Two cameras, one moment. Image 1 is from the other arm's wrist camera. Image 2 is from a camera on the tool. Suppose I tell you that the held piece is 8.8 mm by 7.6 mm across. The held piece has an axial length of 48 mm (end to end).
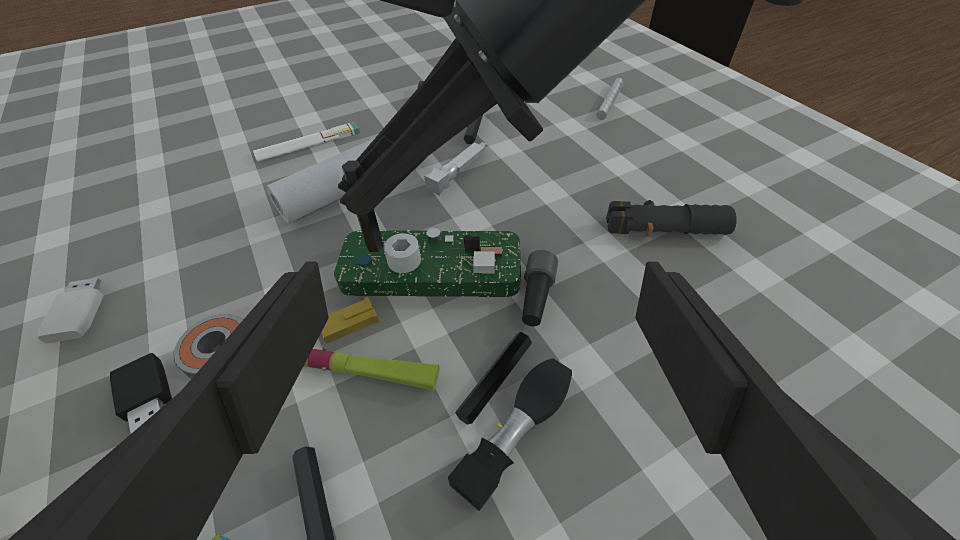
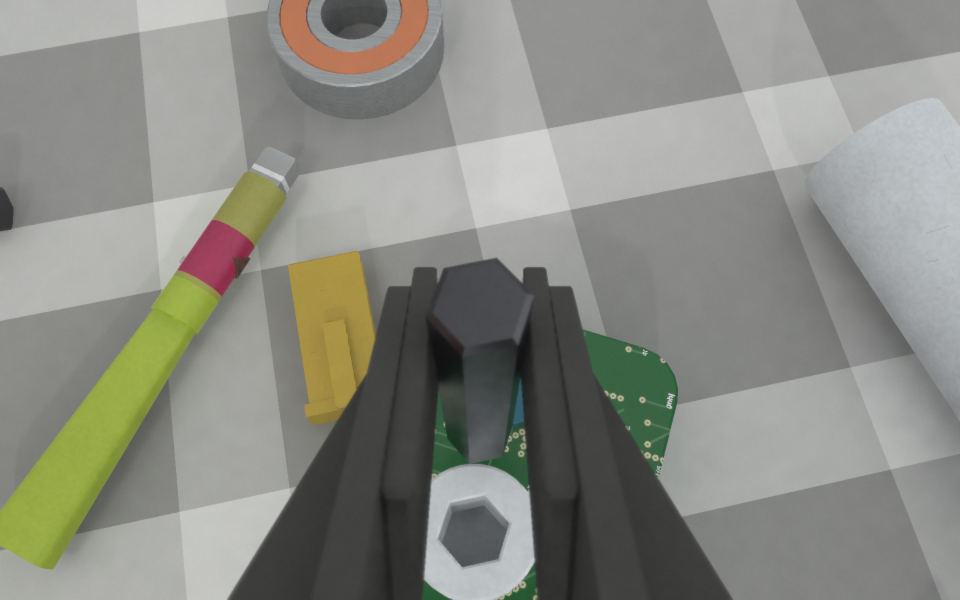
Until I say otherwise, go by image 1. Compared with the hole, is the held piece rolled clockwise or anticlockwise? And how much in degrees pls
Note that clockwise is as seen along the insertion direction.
0 degrees

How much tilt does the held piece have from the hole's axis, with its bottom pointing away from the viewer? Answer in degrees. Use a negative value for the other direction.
0

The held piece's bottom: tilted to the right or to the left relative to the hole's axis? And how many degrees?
0 degrees

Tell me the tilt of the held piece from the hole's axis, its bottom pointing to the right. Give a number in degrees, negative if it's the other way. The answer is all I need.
0
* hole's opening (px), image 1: x=400, y=244
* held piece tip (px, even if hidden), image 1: x=375, y=247
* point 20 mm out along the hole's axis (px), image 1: x=393, y=214
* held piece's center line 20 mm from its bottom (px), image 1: x=366, y=216
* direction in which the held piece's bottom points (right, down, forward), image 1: [0.02, 0.65, 0.76]
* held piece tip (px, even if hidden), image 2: x=480, y=433
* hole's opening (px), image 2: x=473, y=530
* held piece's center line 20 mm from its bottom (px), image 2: x=480, y=394
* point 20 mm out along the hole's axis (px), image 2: x=472, y=511
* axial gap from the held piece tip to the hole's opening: 1 mm
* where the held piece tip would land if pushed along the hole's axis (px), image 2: x=480, y=435
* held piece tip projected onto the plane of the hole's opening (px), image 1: x=375, y=249
